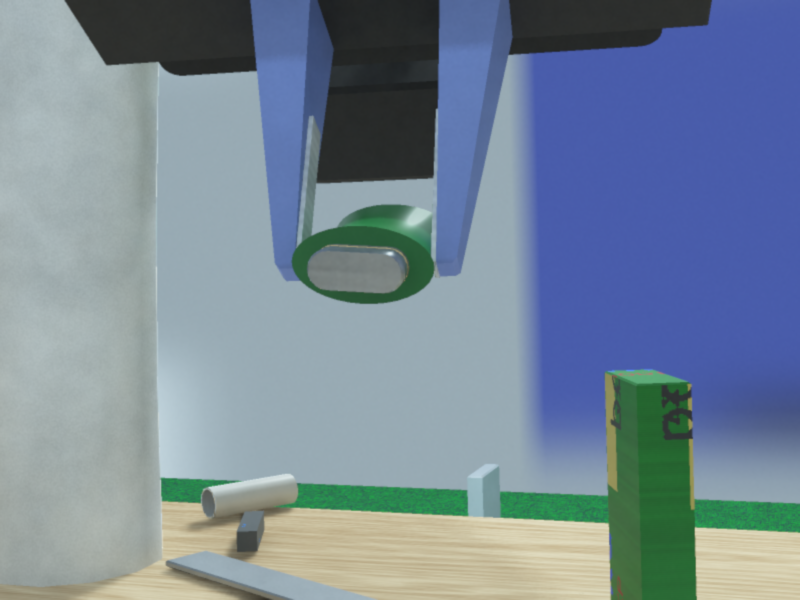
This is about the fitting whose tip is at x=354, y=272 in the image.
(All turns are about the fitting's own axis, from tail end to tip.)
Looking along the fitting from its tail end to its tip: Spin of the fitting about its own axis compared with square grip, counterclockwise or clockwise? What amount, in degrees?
5 degrees counterclockwise
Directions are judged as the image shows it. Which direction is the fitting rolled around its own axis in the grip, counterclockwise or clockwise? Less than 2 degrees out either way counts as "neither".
Clockwise
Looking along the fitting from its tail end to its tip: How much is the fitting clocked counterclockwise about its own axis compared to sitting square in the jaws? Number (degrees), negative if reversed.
5
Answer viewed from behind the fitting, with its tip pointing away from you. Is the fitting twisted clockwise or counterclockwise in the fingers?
Counterclockwise
